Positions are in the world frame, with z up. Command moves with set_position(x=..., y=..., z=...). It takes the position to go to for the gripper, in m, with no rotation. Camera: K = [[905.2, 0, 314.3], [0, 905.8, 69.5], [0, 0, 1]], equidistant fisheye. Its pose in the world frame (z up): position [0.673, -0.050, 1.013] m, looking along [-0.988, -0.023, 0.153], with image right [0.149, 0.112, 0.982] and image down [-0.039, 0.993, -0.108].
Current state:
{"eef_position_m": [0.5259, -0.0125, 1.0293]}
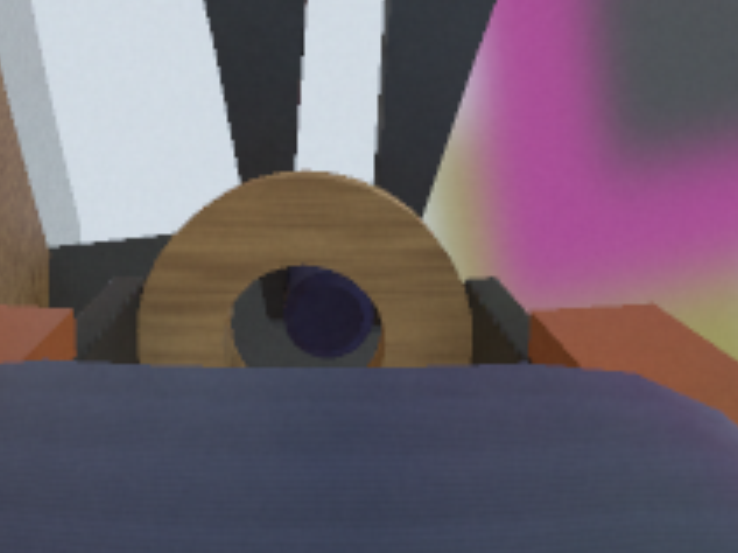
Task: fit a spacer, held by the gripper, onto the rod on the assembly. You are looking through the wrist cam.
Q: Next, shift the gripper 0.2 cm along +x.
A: set_position(x=0.5279, y=-0.0125, z=1.0293)

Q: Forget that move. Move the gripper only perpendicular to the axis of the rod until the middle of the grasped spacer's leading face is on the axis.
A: set_position(x=0.5265, y=-0.0122, z=1.0331)
